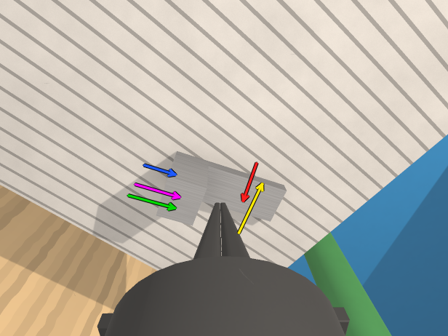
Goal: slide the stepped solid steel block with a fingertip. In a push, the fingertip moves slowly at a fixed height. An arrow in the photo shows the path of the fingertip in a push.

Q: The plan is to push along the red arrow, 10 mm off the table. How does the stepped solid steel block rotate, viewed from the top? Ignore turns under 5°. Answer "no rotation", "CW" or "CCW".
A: CW
